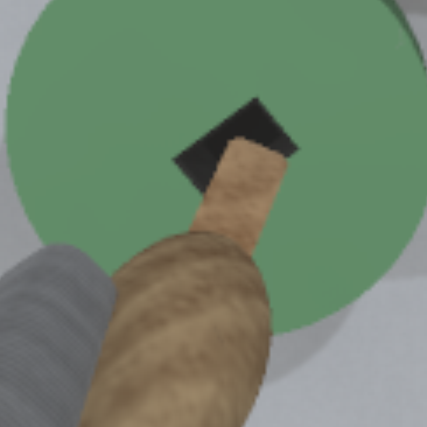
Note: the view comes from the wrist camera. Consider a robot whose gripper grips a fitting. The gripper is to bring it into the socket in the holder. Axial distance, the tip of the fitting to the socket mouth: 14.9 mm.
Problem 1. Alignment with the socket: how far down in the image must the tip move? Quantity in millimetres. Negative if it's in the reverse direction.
1.6

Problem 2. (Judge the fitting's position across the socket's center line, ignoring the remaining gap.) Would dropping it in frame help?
Yes

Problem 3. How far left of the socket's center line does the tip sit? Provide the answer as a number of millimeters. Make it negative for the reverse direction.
-2.6

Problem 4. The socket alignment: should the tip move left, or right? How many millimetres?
left, 2.6 mm

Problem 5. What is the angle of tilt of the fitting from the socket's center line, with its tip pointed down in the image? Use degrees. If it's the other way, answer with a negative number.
-22.0

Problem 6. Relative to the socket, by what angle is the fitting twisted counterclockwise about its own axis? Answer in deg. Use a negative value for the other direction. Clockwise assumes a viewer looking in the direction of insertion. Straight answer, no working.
29.1

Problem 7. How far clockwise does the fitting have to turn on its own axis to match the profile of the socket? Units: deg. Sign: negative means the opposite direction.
29.1

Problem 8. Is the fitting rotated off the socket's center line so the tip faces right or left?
right

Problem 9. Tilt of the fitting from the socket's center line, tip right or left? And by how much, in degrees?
right, 11.2°
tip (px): (251, 172)
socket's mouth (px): (236, 154)
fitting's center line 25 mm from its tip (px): (157, 388)
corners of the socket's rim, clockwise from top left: (178, 160), (255, 103), (292, 148), (216, 204)
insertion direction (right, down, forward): [-0.15, -0.27, 0.95]
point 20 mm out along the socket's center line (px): (212, 209)
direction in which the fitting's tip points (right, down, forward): [0.06, -0.61, 0.79]
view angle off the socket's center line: 13.1°
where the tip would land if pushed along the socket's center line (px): (264, 135)
